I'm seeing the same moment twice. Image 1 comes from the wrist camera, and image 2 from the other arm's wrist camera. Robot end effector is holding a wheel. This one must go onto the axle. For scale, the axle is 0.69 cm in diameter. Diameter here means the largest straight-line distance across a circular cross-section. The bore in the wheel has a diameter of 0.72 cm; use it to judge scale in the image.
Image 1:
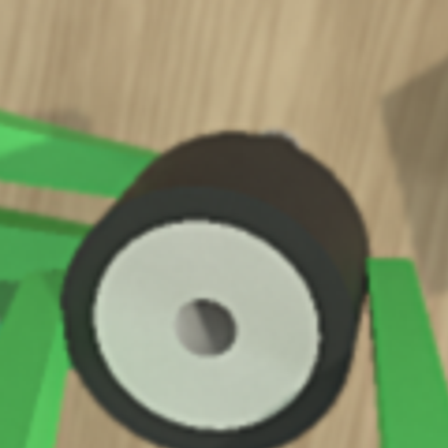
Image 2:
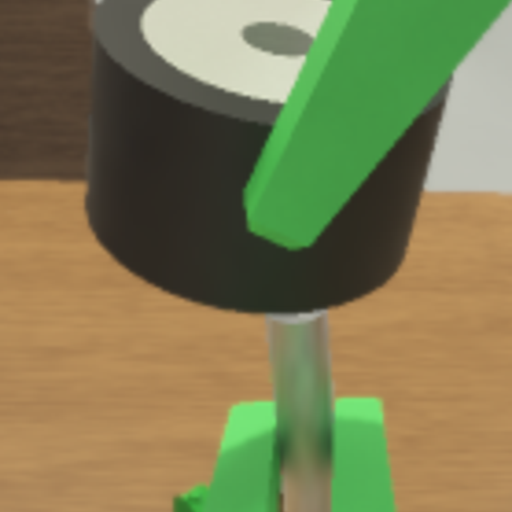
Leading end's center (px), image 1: [243, 252]
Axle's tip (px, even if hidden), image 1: [240, 263]
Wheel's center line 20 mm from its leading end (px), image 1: [206, 325]
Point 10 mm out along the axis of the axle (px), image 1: [234, 280]
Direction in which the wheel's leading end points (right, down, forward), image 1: [0.12, -0.26, 0.96]
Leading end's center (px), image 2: [251, 217]
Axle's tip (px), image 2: [296, 306]
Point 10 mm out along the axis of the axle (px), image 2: [289, 226]
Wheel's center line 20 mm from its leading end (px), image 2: [278, 44]
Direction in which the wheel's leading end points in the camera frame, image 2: [-0.21, 0.80, 0.55]
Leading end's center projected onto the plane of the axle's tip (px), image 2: [260, 304]
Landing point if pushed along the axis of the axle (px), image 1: [248, 235]
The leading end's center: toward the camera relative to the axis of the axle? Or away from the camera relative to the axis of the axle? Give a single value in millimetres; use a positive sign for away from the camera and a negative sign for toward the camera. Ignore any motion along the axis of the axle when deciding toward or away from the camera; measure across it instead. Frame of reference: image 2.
1.1
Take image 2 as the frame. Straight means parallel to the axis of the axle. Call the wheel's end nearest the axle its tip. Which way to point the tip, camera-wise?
Toward the camera.
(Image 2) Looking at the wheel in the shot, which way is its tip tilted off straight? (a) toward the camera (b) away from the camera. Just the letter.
b
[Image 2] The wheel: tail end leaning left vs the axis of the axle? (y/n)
No
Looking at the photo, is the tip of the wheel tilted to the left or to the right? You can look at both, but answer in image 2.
To the left.
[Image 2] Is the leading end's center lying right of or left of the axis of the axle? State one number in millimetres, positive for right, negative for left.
-3.9
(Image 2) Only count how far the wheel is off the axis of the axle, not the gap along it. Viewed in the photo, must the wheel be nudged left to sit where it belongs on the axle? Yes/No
No
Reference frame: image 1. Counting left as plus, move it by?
1.2 mm
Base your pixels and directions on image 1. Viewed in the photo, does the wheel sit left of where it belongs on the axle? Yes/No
No
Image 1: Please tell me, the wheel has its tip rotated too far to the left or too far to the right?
Too far to the right.
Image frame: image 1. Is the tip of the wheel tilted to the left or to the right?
The tip is tilted to the right.
